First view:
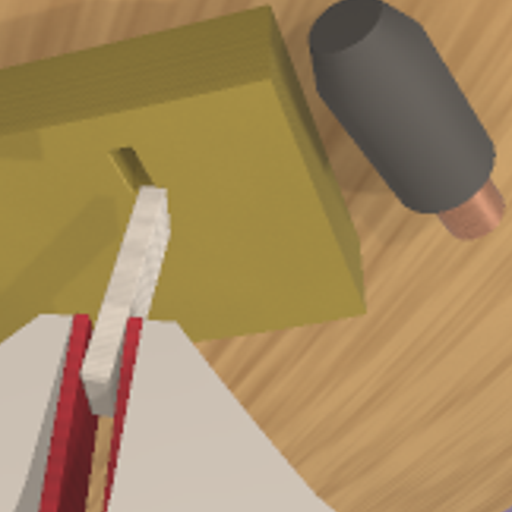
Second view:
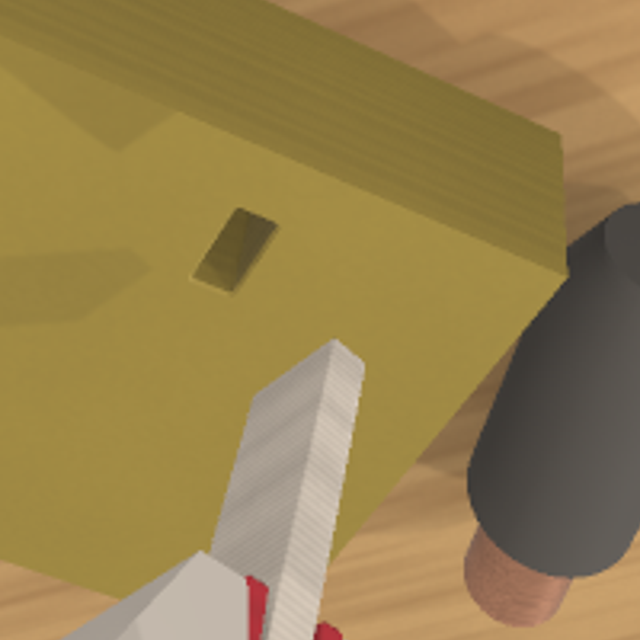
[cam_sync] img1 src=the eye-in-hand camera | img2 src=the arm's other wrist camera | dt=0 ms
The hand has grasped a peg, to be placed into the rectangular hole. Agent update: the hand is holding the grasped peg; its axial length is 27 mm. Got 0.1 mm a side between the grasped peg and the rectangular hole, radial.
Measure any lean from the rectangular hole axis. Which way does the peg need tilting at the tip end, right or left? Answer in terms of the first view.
Left

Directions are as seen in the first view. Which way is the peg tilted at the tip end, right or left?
Right

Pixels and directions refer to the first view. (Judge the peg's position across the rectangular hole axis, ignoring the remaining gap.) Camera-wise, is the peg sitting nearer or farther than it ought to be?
nearer

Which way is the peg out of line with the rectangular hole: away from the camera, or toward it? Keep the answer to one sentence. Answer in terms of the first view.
It is out of line toward the camera.

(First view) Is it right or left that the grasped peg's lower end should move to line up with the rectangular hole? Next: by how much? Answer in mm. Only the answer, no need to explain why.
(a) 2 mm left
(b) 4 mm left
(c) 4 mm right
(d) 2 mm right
b

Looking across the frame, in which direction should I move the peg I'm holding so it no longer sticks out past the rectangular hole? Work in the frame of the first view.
To the left.

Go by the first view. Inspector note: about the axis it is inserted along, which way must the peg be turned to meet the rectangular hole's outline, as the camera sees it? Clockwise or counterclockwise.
counterclockwise

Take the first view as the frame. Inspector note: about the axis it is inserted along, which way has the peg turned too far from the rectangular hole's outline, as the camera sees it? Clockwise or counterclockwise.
clockwise
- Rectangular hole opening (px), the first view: (131, 170)
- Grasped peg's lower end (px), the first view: (156, 207)
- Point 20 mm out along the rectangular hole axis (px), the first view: (111, 290)
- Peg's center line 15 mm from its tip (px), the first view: (127, 304)
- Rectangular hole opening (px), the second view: (233, 253)
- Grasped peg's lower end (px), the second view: (310, 376)
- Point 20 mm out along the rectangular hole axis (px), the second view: (177, 493)
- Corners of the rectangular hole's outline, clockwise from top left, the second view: (236, 209), (277, 226), (230, 296), (190, 279)
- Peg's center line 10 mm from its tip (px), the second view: (281, 496)
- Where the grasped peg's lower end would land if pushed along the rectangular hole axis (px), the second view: (328, 256)
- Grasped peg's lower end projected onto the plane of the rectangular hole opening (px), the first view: (165, 145)
